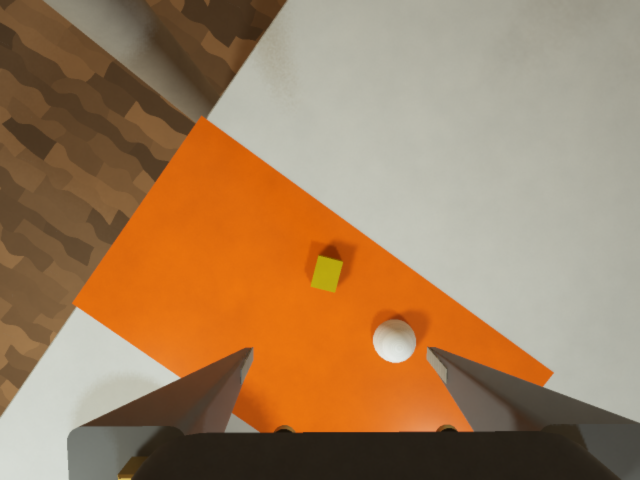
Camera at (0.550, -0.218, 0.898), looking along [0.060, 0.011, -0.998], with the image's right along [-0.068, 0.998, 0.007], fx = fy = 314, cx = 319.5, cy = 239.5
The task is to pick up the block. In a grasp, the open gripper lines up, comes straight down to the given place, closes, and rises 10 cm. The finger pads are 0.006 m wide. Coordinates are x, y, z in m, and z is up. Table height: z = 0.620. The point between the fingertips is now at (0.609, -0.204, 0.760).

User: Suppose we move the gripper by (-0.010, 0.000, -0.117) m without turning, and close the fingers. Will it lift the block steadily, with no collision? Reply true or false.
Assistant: false

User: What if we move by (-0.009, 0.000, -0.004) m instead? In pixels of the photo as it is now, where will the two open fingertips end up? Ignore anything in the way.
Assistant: (256, 331) and (425, 330)

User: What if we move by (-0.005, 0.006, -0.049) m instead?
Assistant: (279, 312) and (408, 311)
